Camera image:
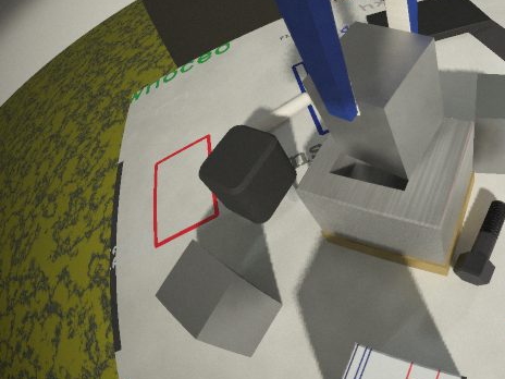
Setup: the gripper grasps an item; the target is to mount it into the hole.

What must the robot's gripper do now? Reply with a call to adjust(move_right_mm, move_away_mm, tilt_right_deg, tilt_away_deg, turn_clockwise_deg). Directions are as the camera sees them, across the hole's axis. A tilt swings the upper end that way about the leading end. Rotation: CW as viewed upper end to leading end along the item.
adjust(-6.7, -4.0, 4, 6, -10)
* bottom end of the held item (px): (392, 134)
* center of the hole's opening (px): (380, 149)
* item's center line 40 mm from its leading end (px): (370, 68)
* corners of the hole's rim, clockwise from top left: (361, 115), (430, 127), (404, 191), (328, 172)
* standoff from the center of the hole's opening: 2.5 mm
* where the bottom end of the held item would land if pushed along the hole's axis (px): (393, 138)
